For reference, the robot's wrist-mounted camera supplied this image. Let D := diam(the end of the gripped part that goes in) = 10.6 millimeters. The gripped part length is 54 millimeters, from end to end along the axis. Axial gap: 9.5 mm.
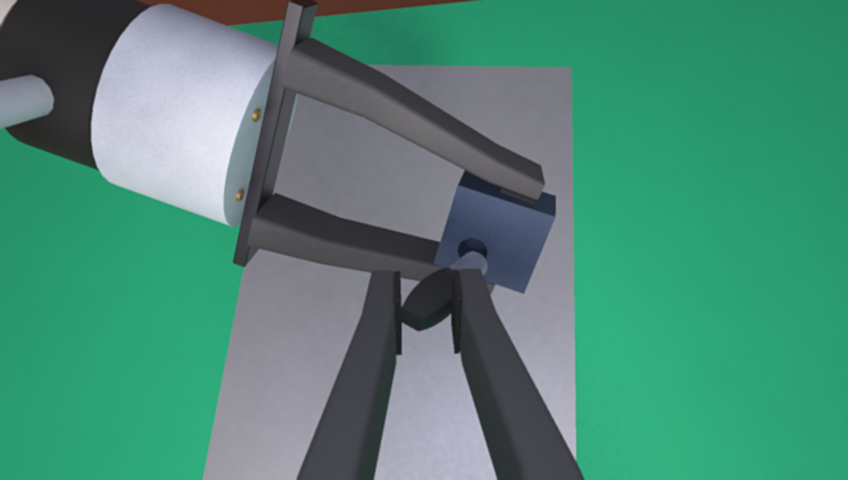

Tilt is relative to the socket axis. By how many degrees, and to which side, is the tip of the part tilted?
15.7° to the right

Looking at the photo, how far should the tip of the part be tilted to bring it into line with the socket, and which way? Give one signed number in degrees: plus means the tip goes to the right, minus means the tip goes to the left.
-15.7°

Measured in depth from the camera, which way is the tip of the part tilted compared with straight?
Away from the camera
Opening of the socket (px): [472, 251]
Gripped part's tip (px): [475, 264]
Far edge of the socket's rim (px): [468, 264]
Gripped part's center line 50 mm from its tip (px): [415, 314]
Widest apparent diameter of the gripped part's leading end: 26 px
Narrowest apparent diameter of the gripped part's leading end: 22 px
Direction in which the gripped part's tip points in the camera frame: [0.45, -0.28, 0.85]
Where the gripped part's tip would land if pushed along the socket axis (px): [478, 253]
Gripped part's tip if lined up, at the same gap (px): [469, 262]
